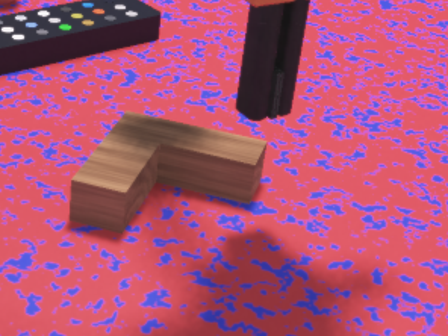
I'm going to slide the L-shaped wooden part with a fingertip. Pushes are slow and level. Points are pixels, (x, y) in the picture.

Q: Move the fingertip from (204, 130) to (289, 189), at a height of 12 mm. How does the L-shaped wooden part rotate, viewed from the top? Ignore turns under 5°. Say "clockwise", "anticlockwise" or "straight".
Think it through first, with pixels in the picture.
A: In the picture, it goes mostly right.
The center of mass is at (157, 166).
The push's line passes above the center of mass.
Pushing right, above the center of mass, turns it clockwise.
Answer: clockwise
